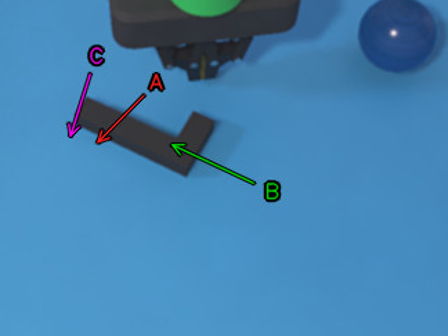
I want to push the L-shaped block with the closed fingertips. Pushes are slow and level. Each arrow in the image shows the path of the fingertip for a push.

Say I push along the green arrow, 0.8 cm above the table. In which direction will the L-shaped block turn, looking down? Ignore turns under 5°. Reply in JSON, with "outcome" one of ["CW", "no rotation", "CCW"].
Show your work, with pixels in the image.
The push goes from [253, 183] to [172, 144].
In the image, it goes mostly left.
The center of mass is at [148, 135].
The push's line passes through the center of mass.
Pushing left, through the center of mass, slides it with almost no turn.
Answer: {"outcome": "no rotation"}
